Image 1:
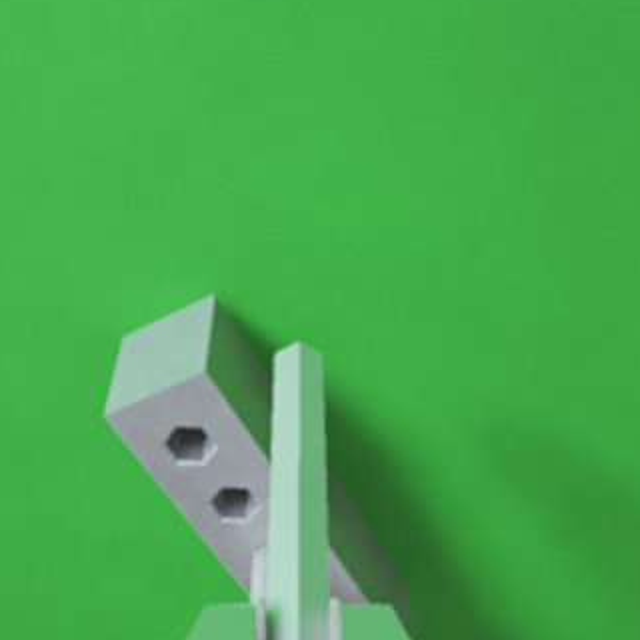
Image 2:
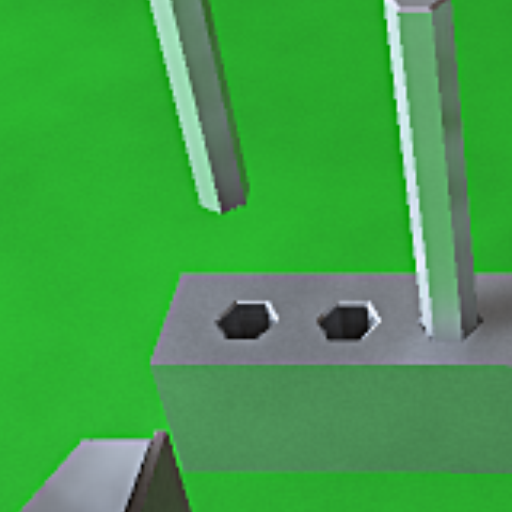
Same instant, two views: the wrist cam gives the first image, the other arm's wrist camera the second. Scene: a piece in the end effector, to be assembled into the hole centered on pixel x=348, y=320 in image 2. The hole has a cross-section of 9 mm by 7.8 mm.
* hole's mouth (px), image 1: [234, 505]
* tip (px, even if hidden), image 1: [298, 362]
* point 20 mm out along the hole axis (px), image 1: [228, 584]
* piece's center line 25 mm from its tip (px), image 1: [298, 461]
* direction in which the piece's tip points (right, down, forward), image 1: [0.00, -0.63, 0.78]
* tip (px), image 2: [226, 199]
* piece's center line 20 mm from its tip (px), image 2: [203, 102]
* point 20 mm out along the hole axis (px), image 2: [331, 221]
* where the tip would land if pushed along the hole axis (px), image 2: [229, 211]
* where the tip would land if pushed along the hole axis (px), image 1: [298, 353]
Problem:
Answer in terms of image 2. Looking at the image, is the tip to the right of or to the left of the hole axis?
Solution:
left
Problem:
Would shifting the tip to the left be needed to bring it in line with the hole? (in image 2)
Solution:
no
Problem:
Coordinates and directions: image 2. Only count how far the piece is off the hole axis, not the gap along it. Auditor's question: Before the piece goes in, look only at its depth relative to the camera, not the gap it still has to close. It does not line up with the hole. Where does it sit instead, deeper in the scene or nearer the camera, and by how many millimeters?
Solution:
Deeper in the scene, 32.2 mm
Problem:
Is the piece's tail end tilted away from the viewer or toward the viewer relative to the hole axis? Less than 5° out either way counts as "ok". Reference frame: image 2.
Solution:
ok
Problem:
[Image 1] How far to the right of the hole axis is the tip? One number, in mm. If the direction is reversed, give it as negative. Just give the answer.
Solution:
10.0
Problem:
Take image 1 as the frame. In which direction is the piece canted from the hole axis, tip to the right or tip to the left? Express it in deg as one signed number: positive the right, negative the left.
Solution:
0
